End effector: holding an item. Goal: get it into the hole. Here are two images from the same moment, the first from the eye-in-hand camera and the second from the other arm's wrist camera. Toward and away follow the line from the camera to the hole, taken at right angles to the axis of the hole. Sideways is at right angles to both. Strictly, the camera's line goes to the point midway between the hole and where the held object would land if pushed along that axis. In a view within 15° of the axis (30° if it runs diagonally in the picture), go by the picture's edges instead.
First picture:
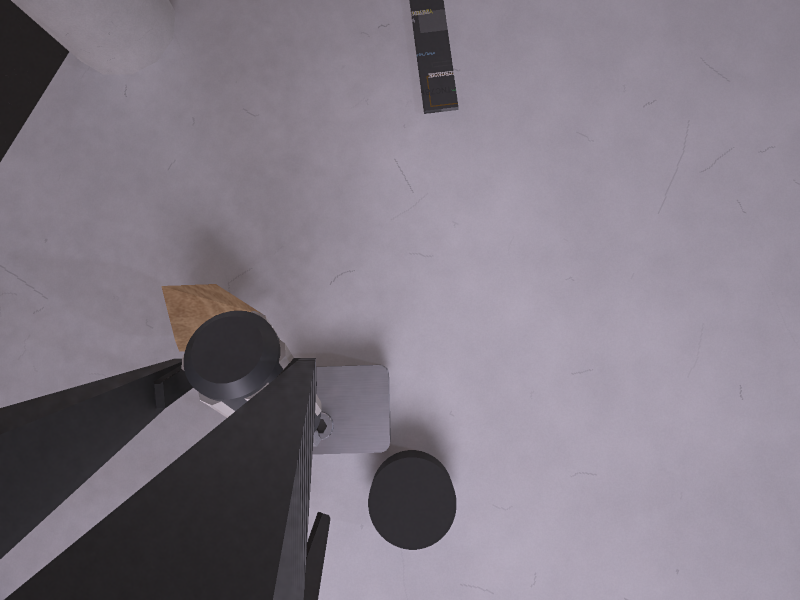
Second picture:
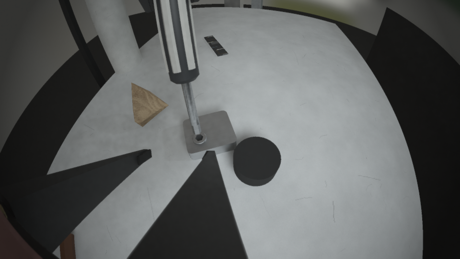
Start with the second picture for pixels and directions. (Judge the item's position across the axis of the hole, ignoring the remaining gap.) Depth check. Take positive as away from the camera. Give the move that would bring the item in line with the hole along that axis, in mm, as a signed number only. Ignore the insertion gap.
+4.1
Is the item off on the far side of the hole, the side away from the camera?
No
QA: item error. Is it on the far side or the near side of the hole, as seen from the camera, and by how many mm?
Near side, 4.1 mm
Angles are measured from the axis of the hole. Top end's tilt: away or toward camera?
away
